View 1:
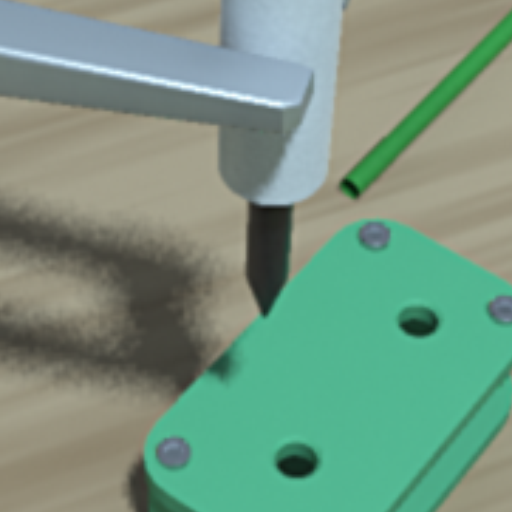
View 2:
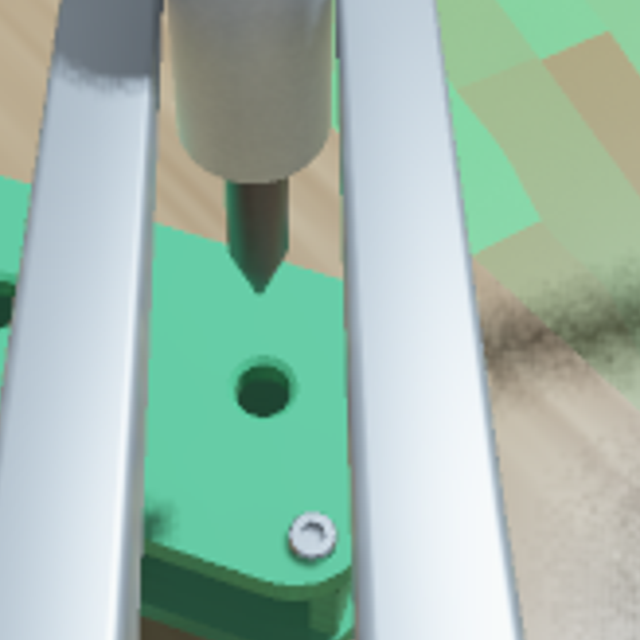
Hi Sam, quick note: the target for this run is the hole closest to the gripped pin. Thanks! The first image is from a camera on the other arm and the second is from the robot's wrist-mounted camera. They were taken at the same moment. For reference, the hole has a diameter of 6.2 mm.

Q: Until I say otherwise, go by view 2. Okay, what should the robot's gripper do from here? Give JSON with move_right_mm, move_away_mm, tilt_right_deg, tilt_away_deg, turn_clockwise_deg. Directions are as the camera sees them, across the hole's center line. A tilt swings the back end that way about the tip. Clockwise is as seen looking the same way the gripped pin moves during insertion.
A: {"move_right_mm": 0.0, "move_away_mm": 5.7, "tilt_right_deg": 0, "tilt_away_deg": 0, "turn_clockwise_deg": 0}
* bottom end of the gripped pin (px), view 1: [264, 315]
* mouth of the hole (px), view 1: [296, 457]
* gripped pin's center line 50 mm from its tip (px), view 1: [280, 17]
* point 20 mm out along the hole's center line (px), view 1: [303, 373]
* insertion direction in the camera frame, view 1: [-0.04, 0.55, 0.83]
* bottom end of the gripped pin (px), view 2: [259, 291]
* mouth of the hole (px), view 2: [262, 387]
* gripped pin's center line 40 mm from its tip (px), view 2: [251, 28]
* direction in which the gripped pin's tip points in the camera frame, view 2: [0.01, 0.68, 0.74]
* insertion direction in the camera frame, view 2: [0.01, 0.68, 0.74]
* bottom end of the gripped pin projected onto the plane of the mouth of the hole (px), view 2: [264, 437]
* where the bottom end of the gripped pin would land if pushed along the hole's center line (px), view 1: [257, 447]

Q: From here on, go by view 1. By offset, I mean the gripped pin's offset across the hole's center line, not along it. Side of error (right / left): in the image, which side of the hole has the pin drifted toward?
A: Left

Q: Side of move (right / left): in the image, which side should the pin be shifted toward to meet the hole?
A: Right
